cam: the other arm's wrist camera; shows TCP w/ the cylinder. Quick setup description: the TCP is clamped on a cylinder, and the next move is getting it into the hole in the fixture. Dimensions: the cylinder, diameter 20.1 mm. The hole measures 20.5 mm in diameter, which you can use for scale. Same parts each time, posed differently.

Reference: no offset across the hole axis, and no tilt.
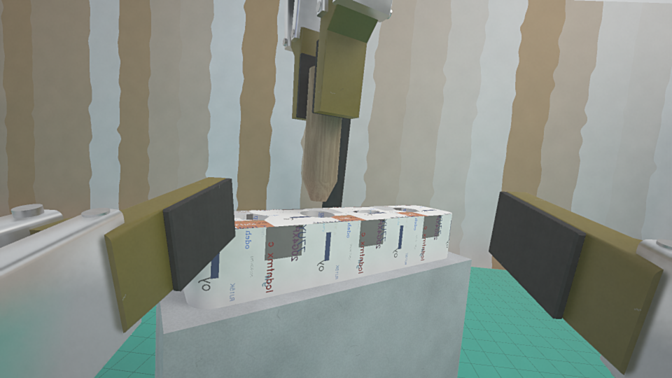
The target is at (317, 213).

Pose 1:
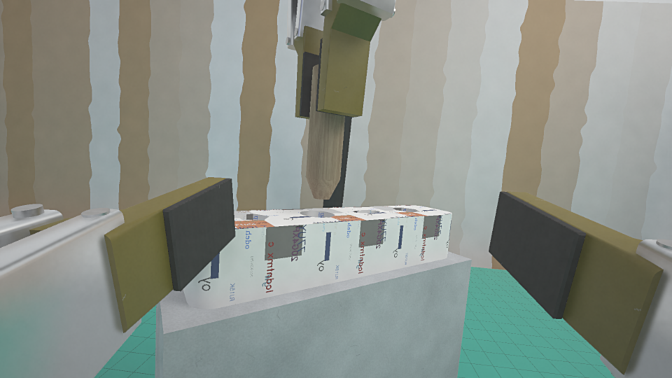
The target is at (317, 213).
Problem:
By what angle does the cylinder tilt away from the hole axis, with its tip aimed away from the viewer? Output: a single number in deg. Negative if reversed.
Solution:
0
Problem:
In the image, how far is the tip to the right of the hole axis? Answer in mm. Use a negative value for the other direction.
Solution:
+2
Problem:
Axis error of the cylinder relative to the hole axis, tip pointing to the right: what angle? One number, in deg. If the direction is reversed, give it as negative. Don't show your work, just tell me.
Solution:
0

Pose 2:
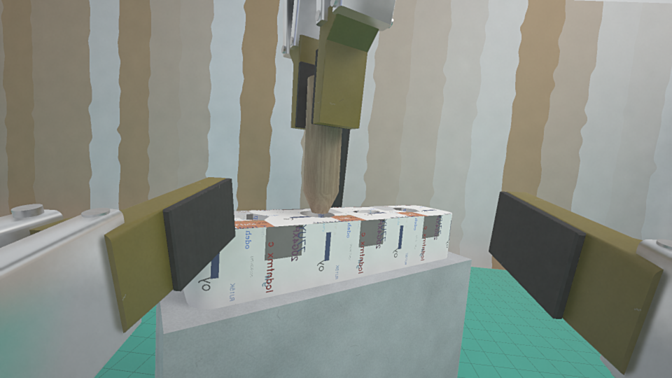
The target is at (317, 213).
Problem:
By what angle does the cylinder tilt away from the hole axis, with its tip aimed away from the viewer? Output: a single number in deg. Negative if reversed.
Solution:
-1
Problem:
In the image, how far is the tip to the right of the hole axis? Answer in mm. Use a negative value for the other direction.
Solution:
+1
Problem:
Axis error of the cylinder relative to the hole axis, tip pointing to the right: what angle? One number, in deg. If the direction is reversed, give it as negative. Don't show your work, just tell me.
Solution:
+1

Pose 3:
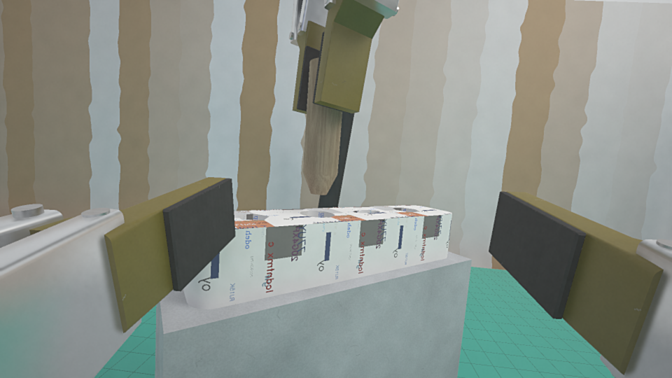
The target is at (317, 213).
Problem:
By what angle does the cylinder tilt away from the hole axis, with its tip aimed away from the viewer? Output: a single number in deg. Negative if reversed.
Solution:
0
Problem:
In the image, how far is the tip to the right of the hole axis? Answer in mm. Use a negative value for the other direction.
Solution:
0
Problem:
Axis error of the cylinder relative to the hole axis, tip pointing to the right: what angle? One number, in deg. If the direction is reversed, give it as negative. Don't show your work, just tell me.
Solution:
0

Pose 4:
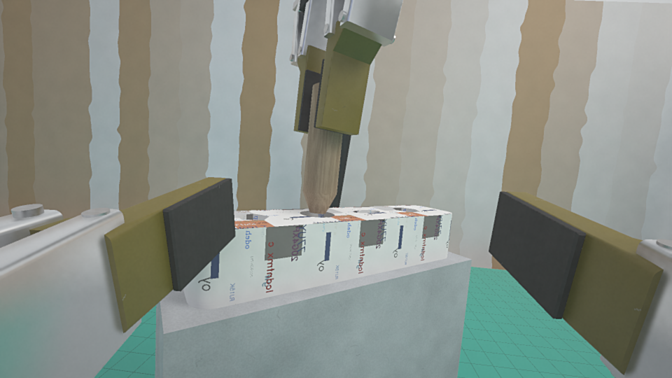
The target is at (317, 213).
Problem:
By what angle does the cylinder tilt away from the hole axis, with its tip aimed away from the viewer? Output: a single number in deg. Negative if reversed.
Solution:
-5
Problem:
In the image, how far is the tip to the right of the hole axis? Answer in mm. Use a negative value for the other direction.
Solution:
0
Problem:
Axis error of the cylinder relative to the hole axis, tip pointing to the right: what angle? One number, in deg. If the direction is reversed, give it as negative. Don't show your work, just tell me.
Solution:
-2

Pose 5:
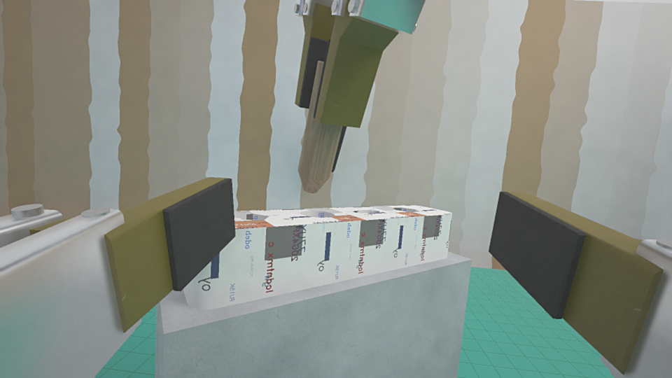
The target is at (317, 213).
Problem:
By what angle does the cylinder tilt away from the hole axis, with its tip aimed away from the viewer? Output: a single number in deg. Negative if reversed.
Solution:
+20
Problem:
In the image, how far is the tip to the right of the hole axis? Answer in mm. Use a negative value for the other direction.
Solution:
-5
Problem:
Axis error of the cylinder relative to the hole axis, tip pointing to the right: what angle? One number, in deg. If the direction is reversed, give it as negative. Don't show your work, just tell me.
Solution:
-8

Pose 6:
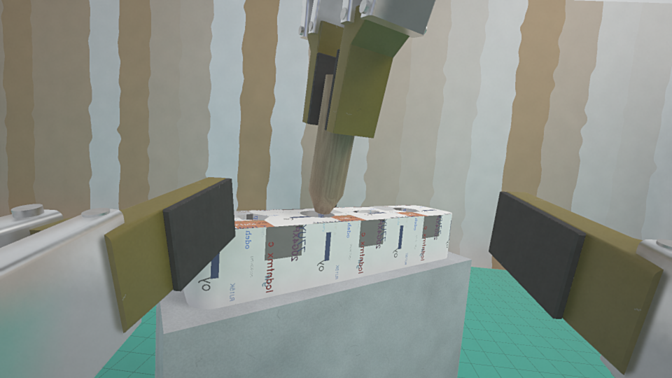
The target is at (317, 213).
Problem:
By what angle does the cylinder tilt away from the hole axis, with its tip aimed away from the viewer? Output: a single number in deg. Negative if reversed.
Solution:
+11
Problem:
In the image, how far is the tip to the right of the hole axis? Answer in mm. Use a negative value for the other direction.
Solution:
+3
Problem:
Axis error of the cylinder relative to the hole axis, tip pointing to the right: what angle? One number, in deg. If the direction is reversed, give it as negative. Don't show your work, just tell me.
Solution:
-5

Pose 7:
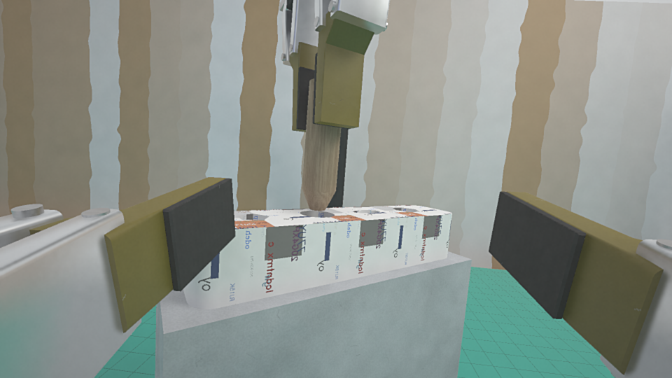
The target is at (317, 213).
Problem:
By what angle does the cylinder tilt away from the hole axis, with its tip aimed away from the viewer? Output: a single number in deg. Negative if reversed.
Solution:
0
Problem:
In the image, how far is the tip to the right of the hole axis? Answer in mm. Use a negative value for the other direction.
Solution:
0
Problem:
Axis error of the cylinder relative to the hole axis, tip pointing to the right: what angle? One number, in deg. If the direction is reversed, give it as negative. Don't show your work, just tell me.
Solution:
0
